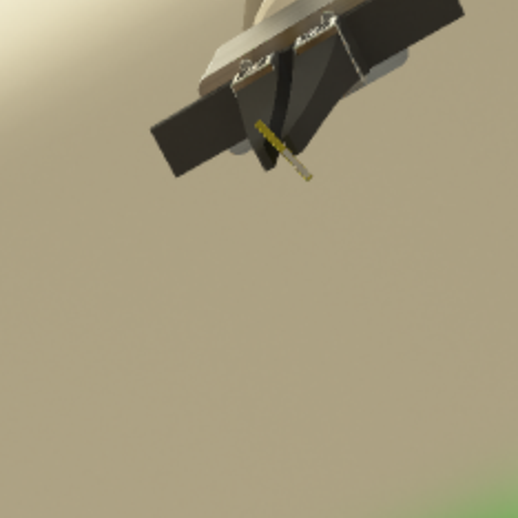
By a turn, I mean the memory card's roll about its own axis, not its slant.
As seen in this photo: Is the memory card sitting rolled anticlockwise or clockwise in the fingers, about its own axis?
anticlockwise
